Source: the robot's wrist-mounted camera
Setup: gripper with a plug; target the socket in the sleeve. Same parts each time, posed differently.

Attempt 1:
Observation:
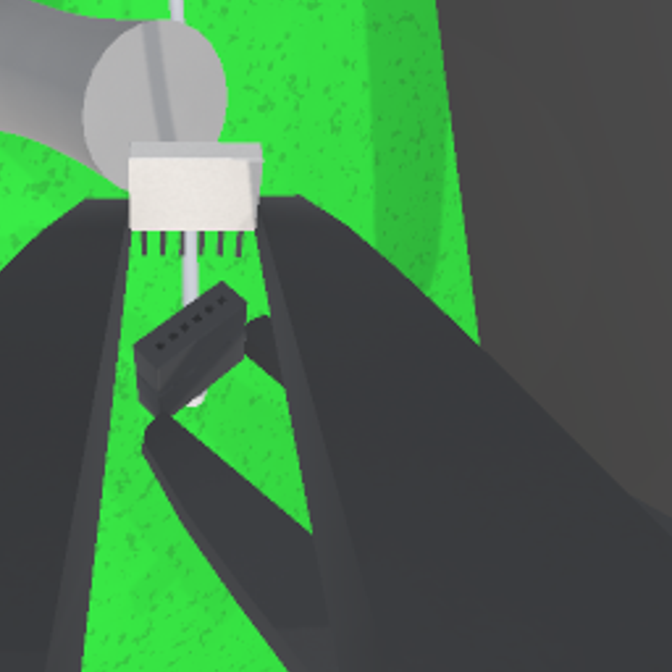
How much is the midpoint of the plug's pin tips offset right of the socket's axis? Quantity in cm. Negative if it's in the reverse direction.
0.0
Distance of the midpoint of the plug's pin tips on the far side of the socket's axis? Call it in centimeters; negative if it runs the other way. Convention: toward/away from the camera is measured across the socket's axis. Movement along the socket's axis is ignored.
-0.4
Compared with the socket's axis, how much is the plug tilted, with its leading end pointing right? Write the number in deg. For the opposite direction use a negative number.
-2
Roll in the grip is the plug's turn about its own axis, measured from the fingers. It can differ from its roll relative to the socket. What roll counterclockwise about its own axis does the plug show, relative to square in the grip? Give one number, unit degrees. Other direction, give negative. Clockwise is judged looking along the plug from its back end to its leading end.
0
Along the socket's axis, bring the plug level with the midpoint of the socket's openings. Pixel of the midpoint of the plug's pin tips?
(192, 339)

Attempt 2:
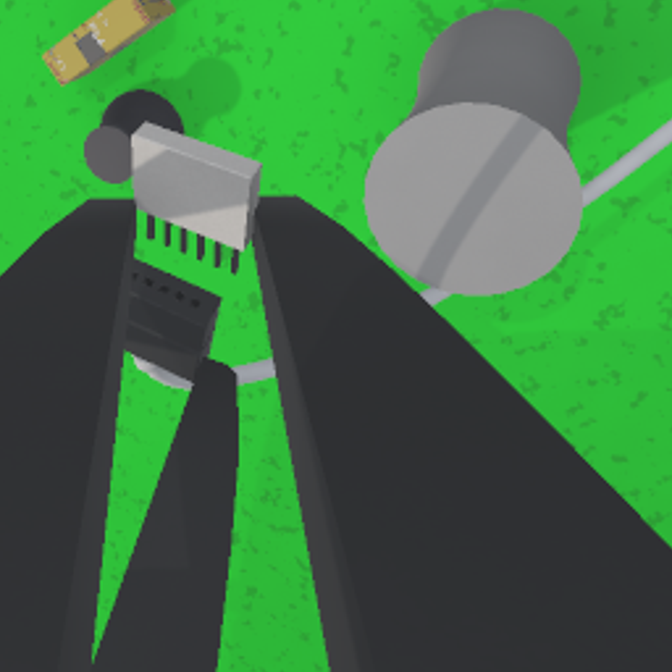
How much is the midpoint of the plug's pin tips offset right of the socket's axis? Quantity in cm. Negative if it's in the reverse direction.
0.6
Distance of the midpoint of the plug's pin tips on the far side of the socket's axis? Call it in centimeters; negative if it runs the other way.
-0.4
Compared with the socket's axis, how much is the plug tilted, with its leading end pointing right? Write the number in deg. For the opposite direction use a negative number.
5
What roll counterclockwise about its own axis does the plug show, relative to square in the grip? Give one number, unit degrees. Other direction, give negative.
-29
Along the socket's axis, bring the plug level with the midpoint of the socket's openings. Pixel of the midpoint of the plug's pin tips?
(183, 303)

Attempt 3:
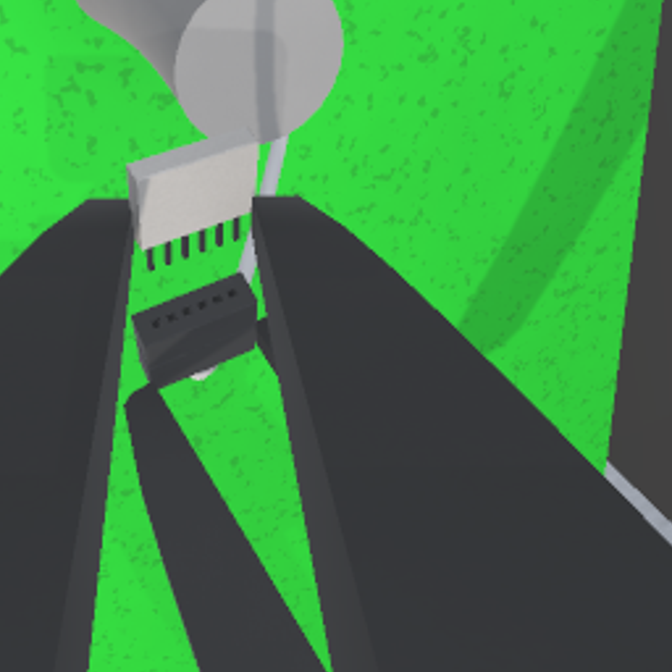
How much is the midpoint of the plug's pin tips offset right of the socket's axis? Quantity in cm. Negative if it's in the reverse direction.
0.1
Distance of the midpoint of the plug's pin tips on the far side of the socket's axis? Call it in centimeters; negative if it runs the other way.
-0.2
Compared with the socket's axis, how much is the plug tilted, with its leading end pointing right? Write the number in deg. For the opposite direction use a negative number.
-2
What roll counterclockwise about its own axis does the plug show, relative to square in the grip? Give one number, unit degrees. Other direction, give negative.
24
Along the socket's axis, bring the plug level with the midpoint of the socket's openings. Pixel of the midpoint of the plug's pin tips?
(197, 315)

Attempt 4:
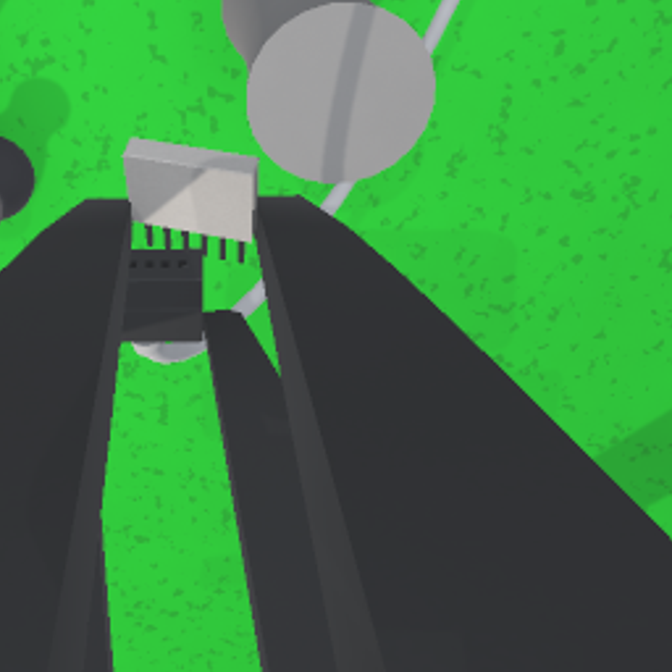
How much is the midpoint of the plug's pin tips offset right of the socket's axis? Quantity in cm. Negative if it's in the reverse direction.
1.1
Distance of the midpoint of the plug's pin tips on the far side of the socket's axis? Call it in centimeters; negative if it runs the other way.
-1.0
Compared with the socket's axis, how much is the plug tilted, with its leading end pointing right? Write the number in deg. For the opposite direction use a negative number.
2
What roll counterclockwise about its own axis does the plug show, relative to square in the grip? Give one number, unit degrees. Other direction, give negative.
-16
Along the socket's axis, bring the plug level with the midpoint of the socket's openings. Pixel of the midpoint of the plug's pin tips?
(195, 300)

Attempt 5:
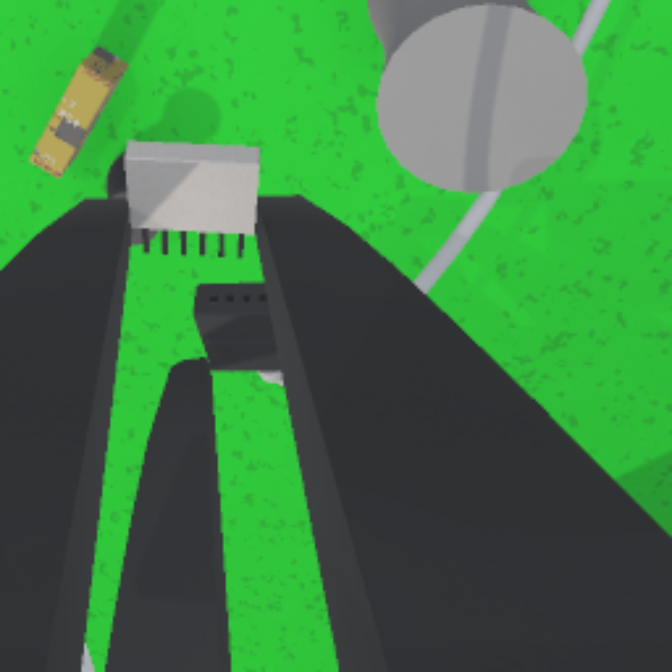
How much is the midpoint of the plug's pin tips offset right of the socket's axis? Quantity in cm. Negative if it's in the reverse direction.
-0.9
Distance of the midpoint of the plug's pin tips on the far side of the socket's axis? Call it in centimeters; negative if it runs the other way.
-0.5
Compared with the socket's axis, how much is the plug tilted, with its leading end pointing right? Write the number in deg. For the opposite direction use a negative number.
-11
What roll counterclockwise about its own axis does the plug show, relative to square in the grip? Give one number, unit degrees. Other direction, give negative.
-6
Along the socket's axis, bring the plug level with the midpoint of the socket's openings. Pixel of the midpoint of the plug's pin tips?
(216, 326)
